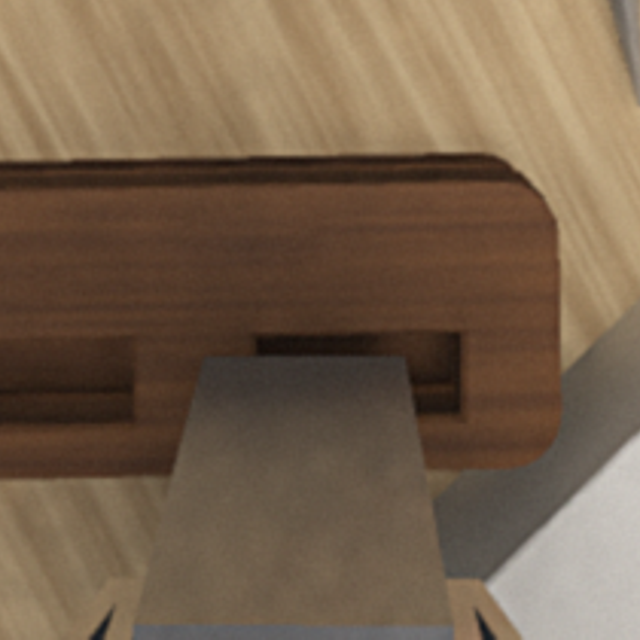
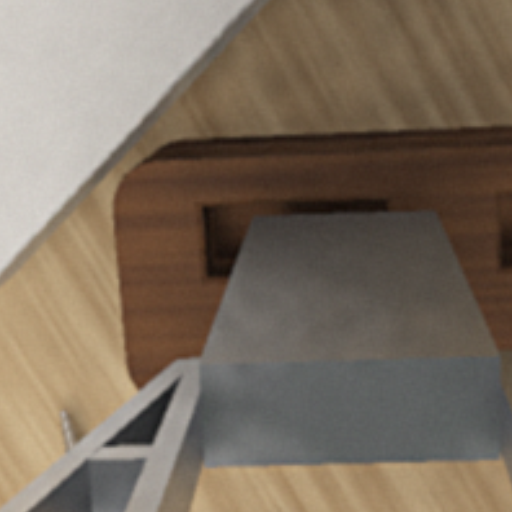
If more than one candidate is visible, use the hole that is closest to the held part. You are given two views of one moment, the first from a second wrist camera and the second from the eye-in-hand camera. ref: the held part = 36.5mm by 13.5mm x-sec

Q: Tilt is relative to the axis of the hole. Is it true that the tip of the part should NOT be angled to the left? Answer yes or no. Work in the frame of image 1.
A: no
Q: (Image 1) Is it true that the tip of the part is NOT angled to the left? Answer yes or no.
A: yes
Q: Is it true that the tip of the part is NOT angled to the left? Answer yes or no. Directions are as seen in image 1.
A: yes
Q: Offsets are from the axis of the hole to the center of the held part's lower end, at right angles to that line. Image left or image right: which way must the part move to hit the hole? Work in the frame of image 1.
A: Image right
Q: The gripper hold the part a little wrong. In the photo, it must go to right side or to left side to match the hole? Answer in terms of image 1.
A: Right side
